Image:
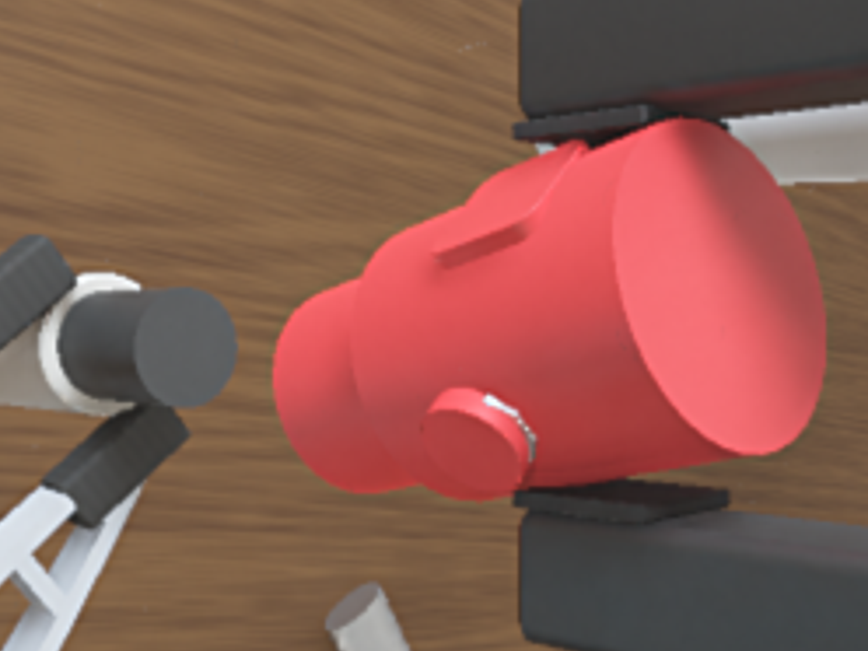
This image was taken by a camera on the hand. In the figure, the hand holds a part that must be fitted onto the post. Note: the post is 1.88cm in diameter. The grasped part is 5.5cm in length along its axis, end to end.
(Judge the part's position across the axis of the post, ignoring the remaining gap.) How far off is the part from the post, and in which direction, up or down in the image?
4.7 mm down
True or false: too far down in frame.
True
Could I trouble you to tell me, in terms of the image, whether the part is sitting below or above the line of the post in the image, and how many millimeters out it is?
Below, 4.7 mm
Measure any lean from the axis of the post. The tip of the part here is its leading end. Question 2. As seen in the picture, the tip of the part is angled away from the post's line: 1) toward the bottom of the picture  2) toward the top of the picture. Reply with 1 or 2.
1
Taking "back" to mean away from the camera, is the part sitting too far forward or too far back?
too far forward
